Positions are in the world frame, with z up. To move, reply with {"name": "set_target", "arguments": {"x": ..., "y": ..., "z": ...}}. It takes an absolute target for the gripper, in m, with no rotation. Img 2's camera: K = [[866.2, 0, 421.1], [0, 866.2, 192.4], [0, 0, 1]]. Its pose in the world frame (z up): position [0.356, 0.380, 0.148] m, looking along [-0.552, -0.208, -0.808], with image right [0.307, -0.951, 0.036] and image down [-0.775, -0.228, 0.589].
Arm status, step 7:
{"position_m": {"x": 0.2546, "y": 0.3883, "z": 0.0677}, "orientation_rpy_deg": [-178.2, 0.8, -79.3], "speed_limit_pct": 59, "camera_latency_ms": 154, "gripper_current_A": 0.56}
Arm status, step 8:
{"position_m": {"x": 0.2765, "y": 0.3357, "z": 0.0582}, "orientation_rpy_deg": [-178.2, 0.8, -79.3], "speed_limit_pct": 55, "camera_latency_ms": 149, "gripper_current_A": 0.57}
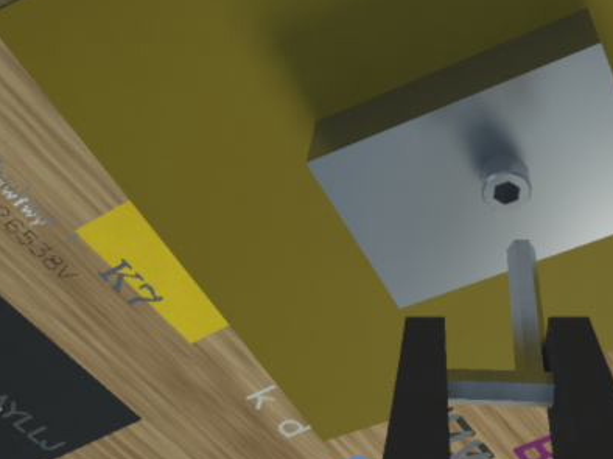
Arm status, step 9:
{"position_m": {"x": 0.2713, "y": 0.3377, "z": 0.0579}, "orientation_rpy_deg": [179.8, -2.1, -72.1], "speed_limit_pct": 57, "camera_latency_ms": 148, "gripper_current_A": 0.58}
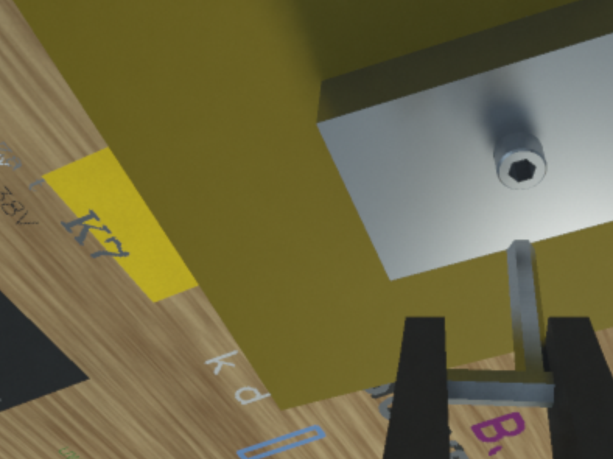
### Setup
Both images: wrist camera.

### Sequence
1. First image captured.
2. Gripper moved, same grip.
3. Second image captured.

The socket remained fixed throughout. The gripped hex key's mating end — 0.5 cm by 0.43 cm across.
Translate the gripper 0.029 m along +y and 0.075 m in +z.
{"name": "set_target", "arguments": {"x": 0.2713, "y": 0.3667, "z": 0.1329}}
